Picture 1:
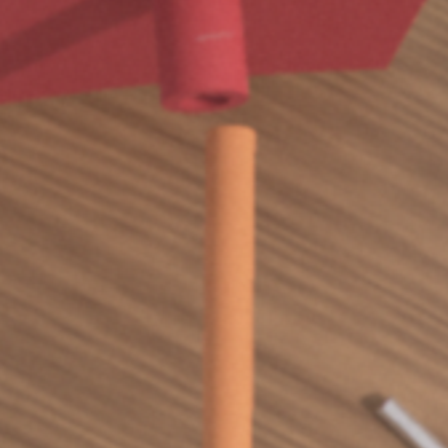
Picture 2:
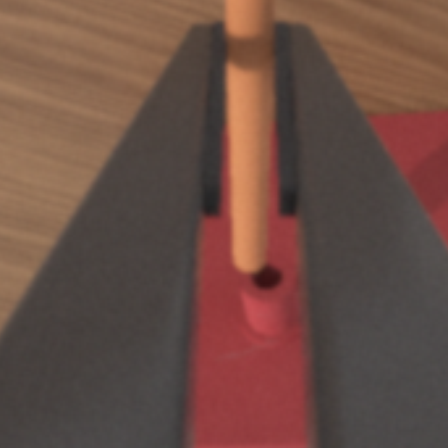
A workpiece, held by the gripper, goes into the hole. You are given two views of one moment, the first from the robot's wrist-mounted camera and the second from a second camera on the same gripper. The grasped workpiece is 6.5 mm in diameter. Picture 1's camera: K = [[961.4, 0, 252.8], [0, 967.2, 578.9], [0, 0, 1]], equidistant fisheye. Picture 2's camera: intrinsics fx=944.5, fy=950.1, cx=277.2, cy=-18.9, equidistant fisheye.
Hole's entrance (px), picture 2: (266, 275)
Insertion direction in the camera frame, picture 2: [0.07, 0.70, 0.71]
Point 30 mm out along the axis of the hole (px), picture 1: (223, 319)
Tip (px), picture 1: (230, 132)
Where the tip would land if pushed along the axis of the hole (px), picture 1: (227, 104)
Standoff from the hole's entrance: 4.1 mm
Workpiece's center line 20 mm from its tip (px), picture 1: (228, 275)
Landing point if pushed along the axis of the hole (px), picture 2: (251, 266)
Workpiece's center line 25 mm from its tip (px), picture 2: (250, 198)
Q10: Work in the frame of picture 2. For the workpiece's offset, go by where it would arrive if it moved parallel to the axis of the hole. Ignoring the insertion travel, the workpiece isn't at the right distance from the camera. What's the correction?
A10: Bring it closer to the camera.
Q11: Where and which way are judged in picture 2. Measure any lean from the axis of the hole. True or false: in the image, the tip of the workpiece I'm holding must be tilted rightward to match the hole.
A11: True
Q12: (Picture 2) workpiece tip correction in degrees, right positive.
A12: 5.0
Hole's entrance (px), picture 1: (204, 101)
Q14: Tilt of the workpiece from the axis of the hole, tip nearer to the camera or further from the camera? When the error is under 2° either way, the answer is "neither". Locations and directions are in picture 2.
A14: Further
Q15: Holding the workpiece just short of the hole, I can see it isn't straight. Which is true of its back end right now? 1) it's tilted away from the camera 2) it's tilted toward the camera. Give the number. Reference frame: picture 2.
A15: 2
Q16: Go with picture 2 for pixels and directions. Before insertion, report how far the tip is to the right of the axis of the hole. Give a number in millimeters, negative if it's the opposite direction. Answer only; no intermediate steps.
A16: -2.6
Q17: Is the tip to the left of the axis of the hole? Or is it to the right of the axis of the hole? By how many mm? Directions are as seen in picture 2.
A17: 2.6 mm left
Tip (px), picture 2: (250, 257)
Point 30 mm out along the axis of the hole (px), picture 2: (253, 200)
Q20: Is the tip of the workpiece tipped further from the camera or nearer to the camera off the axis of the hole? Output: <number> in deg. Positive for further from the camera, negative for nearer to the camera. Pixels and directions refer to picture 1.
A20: 2.9
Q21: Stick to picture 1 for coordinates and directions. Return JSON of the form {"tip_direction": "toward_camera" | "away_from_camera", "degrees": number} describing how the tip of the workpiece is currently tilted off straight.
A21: {"tip_direction": "away_from_camera", "degrees": 2.9}
